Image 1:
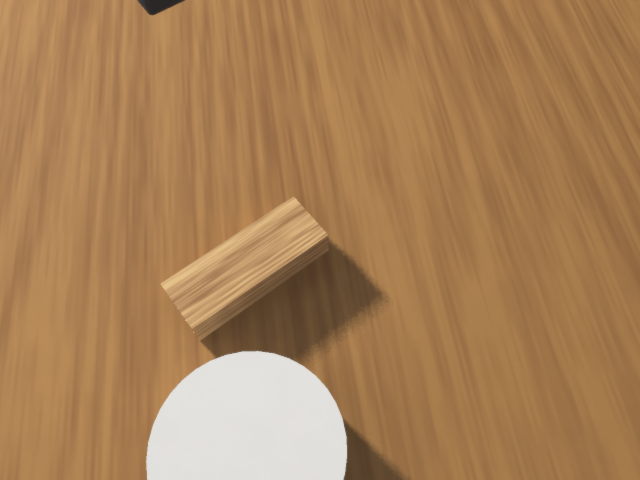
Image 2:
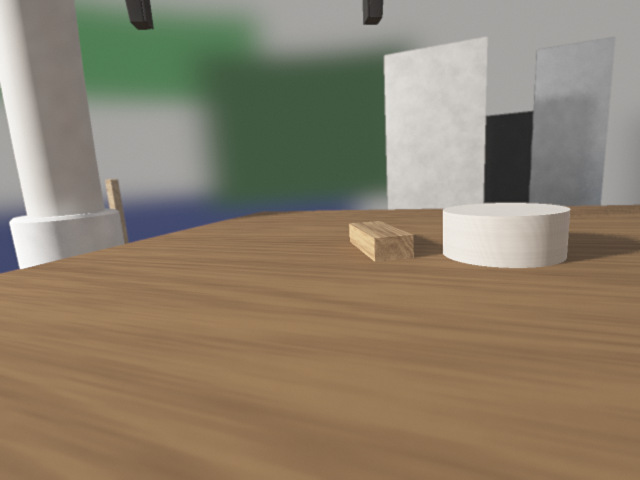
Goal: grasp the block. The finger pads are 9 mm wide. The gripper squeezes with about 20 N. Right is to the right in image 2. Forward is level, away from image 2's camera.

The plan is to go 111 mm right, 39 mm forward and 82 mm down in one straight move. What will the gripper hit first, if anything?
Nothing
